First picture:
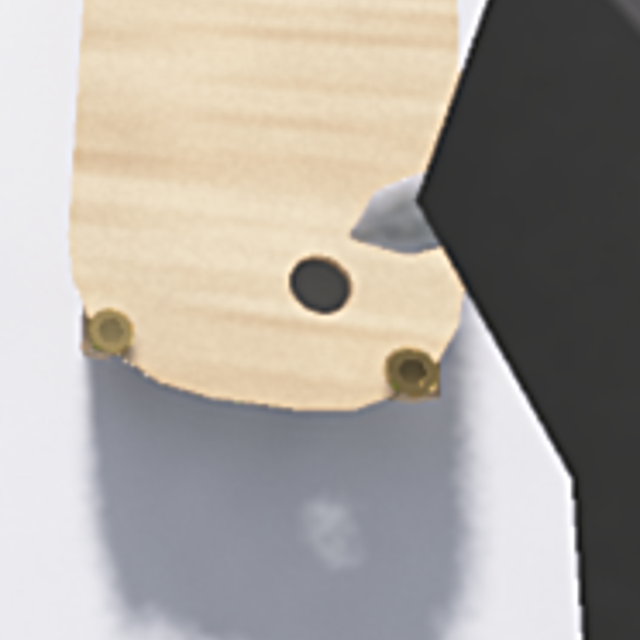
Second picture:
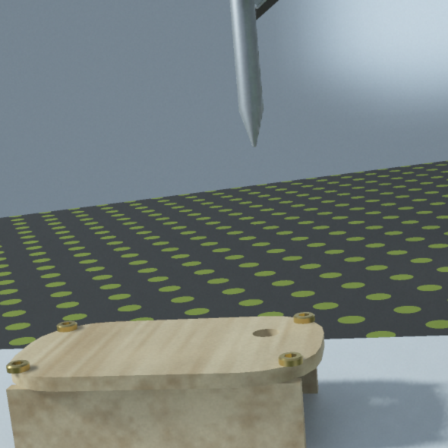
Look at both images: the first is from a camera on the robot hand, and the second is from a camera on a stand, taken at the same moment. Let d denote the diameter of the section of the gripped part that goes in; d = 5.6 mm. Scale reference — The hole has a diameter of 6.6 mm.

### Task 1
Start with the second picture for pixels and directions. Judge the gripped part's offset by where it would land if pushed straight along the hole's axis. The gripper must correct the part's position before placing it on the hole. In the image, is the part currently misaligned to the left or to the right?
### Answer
To the right
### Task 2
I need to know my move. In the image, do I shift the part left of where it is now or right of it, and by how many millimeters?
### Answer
Left of it, 0.8 mm
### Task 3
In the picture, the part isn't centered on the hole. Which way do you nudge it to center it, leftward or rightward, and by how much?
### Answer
Leftward, 0.8 mm
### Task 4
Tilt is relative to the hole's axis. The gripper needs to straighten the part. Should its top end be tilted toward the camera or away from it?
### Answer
toward
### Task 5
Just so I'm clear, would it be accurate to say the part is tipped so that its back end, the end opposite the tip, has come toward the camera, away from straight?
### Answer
No
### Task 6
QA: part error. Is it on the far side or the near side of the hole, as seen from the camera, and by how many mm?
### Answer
Near side, 2.3 mm
